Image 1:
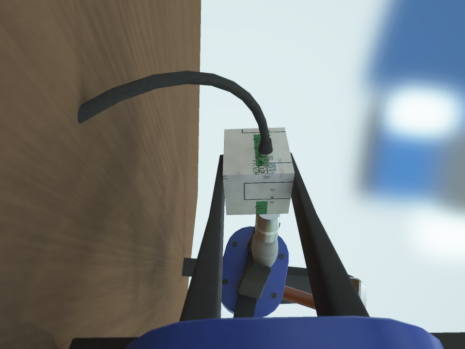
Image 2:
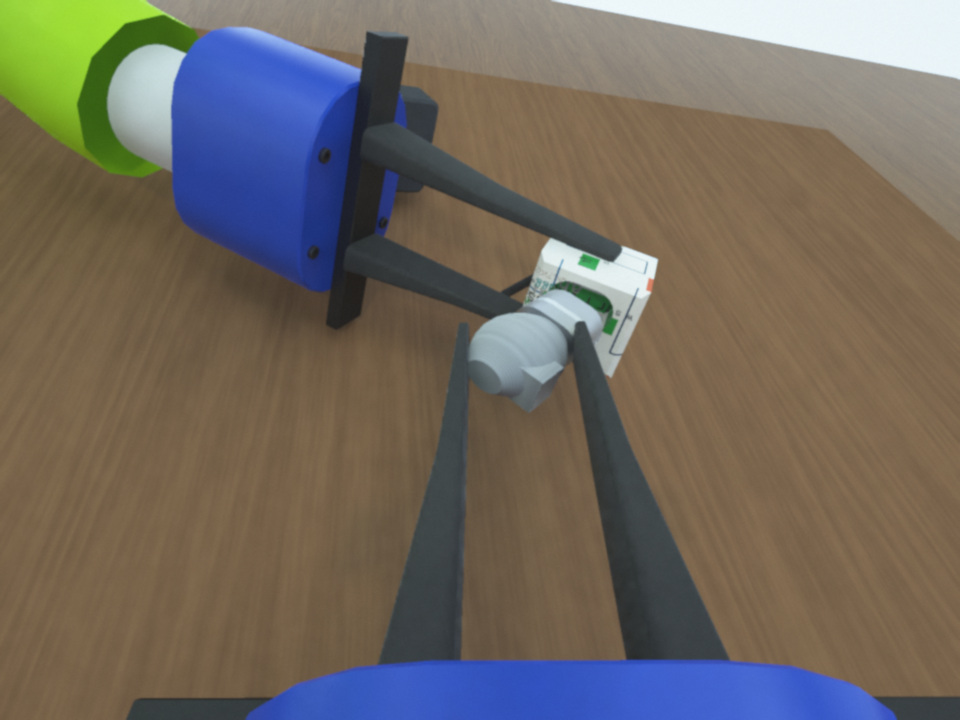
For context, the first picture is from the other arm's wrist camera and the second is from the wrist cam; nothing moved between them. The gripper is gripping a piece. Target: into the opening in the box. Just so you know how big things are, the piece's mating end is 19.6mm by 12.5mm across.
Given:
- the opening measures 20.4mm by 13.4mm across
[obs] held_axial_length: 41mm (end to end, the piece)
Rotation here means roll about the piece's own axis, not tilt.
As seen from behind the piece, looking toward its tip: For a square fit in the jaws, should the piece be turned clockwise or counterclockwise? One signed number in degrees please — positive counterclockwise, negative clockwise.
+21
